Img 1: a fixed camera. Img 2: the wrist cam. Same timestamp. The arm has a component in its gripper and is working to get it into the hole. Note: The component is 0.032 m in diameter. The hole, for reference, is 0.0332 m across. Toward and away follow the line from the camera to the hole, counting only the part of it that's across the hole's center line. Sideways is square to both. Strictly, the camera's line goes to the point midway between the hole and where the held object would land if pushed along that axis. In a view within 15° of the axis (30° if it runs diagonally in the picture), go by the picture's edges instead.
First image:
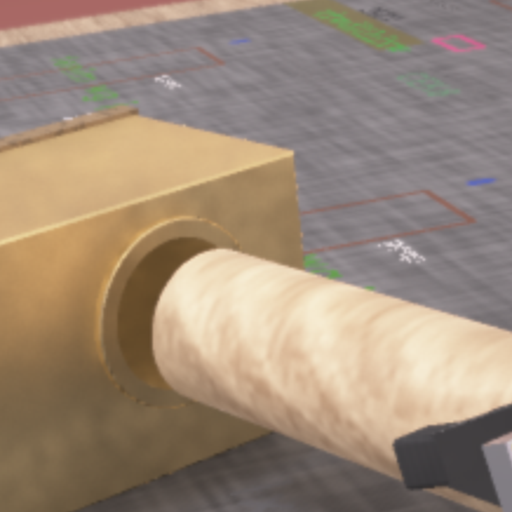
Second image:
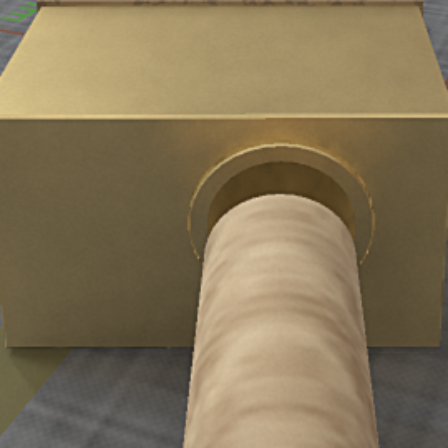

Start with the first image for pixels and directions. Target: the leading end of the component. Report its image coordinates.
(213, 324)
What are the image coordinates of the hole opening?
(179, 313)
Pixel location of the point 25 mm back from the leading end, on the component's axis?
(289, 350)
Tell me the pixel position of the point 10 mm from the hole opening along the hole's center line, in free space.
(208, 322)
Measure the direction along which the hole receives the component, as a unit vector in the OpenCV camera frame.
[-0.59, -0.07, 0.81]
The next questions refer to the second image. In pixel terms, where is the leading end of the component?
(280, 259)
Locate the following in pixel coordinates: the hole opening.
(281, 226)
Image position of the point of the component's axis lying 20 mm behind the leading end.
(280, 324)
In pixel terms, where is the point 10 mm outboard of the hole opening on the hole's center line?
(281, 254)
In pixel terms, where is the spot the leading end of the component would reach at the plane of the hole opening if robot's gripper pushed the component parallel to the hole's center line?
(280, 225)
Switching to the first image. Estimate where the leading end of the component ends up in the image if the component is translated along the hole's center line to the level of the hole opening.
(178, 312)
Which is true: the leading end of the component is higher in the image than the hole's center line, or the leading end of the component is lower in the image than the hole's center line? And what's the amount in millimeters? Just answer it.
0.0 mm
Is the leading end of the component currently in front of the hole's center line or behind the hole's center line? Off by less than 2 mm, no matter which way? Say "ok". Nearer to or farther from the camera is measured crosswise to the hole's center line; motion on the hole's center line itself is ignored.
ok
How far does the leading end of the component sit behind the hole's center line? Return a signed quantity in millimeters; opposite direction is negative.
-0.3
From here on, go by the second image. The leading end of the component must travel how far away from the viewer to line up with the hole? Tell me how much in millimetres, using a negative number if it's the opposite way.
+0.2
